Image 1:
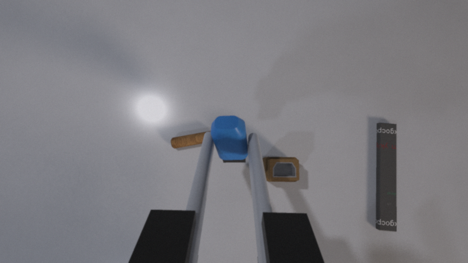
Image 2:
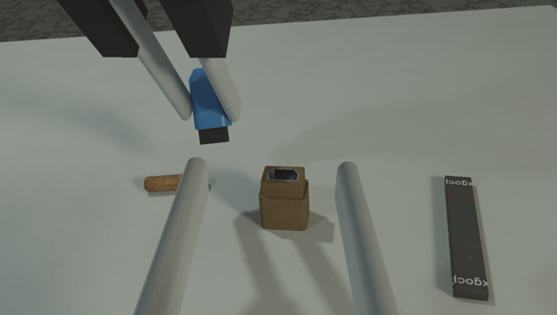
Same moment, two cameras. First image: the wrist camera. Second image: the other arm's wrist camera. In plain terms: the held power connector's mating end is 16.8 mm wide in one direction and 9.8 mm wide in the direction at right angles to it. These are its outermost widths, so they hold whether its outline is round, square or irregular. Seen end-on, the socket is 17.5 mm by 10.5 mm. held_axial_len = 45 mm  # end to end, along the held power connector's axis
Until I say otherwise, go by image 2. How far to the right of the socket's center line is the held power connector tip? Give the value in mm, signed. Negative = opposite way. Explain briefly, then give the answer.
Tip at (215, 142), socket at (282, 174)
Gap along the axis ≈ 14.7 mm
Pushed straight in, it lands at (218, 163)
Its miss has a component of 62.3 px to the left
Scale that way ≈ 1.66 px/mm
Offset = 62.3 / 1.66 = 37.5 mm
Answer: -37.5
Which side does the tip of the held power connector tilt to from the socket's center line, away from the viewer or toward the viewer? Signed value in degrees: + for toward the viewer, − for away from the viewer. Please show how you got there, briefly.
If it were straight, the held power connector would be seen about 60° from end-on
It's seen about 87° from end-on
Its rear end leans 87 - 60 = 27° away from the viewer, so its tip points toward the viewer
Answer: 27
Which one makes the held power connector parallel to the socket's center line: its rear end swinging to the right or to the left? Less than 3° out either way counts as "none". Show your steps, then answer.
Tip at (215, 142)
30 mm back along its center line: (209, 93)
If it were straight, that would be at (209, 98)
The difference has a component of 0.7 px to the left
At about 1.72 px/mm, that's 0.7 / 1.72 = 0.4 mm
Its rear end leans asin(0.4 / 30) = 1° that way, so its tip points to the right
Answer: none
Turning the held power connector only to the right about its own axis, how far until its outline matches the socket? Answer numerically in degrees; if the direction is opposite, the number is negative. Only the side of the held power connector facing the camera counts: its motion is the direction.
1
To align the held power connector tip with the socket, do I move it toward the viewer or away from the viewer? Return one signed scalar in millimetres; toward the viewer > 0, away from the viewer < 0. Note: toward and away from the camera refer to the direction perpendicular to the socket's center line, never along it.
19.9
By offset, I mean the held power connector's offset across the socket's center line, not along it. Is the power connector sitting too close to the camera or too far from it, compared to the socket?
Too far
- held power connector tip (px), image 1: (234, 156)
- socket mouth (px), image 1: (284, 169)
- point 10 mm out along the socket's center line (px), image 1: (287, 170)
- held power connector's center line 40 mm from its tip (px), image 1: (227, 126)
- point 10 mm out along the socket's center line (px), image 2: (281, 160)
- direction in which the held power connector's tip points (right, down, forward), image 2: [0.12, 0.99, 0.09]
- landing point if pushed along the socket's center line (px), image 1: (234, 157)
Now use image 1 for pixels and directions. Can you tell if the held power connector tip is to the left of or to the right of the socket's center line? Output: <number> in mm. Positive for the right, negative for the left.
-41.3
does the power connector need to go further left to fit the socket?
no
